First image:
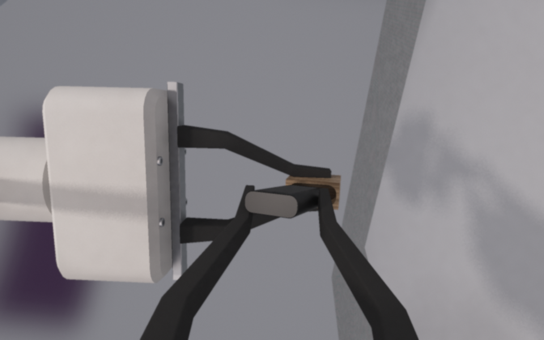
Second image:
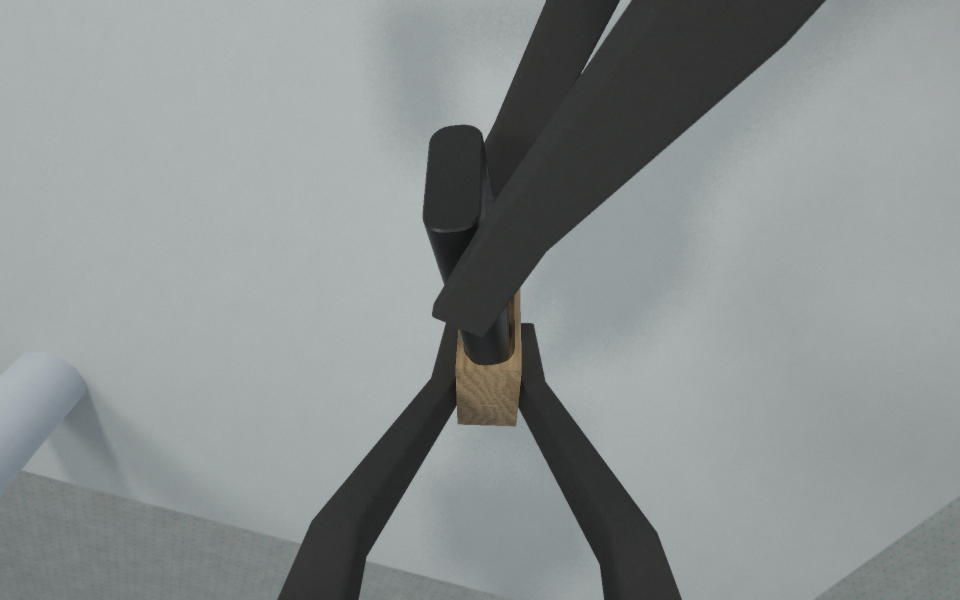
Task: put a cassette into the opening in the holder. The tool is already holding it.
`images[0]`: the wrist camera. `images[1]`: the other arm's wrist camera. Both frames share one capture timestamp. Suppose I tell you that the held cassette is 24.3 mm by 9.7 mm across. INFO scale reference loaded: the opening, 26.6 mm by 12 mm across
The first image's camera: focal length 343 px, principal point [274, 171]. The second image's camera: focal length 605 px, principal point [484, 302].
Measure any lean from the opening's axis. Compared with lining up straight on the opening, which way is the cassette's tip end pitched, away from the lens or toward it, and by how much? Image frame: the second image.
Away from the lens, 11°

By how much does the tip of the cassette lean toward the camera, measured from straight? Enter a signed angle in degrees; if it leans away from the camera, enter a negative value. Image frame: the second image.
-11°

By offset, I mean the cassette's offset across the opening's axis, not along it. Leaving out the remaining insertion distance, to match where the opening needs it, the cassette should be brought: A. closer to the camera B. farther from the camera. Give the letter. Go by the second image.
B

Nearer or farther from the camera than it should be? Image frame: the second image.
nearer

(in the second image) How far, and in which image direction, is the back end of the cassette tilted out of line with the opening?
8° to the left

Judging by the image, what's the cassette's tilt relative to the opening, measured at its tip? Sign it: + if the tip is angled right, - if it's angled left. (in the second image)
8°

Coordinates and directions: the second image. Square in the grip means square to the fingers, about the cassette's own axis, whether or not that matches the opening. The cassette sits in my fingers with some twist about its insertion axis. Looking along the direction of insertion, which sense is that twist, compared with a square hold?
Clockwise

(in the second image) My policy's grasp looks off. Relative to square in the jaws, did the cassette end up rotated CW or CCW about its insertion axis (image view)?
CW
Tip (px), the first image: [306, 194]
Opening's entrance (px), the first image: [311, 194]
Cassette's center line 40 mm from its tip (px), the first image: [278, 202]
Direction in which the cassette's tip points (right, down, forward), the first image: [0.40, -0.02, 0.92]
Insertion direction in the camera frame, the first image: [0.21, -0.17, 0.96]
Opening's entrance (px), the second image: [490, 320]
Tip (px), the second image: [488, 319]
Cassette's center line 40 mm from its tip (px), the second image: [461, 207]
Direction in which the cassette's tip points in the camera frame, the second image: [0.13, 0.53, 0.84]
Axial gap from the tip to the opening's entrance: 3.1 mm
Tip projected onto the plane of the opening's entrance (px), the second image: [488, 327]
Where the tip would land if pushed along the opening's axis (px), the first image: [307, 193]
